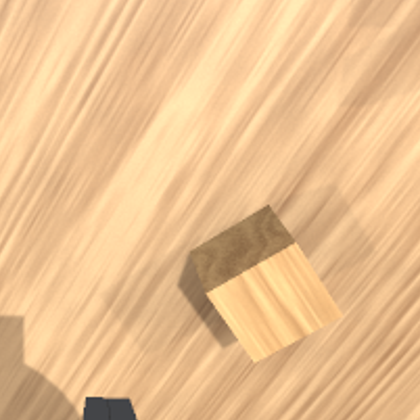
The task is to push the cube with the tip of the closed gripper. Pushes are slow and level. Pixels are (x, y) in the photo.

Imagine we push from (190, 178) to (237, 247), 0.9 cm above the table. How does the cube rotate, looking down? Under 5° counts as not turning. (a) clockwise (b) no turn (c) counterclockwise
b
